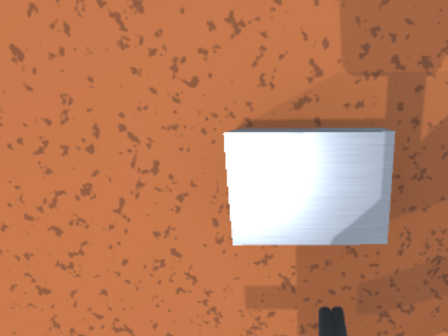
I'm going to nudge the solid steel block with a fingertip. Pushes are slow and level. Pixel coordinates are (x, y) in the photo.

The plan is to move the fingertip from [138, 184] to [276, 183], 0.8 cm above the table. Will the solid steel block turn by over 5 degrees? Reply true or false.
false

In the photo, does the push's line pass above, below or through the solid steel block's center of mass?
Through it

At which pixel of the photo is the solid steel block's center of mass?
[309, 185]

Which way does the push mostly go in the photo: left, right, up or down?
right
